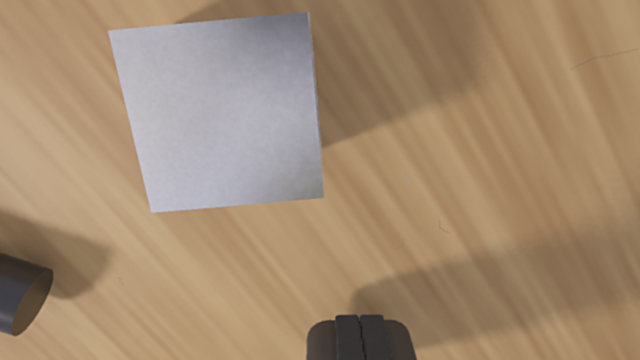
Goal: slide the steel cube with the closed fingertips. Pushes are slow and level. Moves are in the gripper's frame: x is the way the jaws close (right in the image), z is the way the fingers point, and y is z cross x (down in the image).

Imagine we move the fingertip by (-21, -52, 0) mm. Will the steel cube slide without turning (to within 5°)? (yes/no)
yes

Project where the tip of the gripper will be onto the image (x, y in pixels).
(262, 145)

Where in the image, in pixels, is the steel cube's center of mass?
(238, 102)
